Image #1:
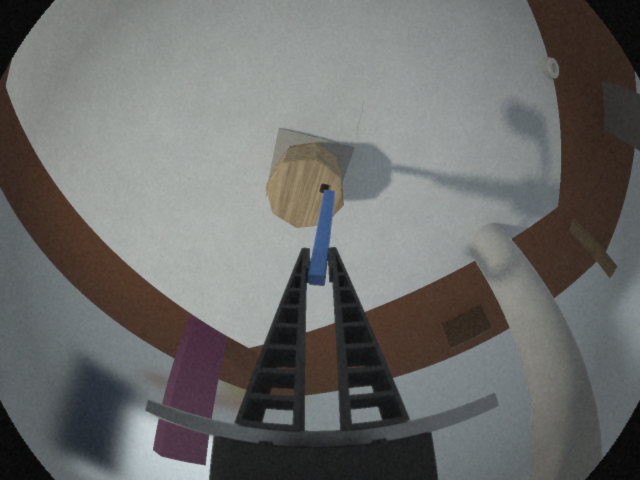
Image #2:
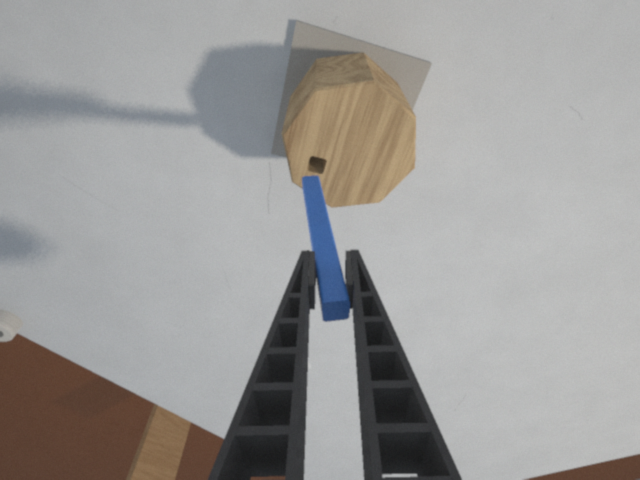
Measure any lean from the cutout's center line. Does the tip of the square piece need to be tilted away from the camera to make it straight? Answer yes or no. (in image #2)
no

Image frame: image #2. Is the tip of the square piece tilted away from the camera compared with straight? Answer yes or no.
yes

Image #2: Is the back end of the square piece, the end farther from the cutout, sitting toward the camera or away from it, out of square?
Toward the camera

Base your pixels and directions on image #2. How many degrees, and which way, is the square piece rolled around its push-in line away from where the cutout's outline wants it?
16° counterclockwise.

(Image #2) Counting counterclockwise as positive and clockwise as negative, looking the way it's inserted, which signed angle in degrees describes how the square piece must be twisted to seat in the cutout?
-16°

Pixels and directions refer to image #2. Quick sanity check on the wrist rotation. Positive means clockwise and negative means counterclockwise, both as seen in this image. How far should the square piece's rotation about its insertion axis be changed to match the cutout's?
16°

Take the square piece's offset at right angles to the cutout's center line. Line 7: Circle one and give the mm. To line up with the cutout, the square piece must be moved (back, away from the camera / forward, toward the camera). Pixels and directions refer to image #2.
Forward, toward the camera, 2.3 mm

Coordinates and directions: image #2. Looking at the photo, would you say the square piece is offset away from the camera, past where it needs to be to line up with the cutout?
Yes

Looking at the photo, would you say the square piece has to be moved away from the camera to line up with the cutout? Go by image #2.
No

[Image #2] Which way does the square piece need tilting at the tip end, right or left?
Right

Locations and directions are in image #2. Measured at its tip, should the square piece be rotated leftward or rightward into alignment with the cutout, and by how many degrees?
Rightward, 7°

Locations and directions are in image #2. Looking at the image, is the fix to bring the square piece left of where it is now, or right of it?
The fix is to bring it right.

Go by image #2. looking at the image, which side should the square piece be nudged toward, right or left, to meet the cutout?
right

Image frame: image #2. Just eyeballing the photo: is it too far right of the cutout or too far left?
It's too far left.
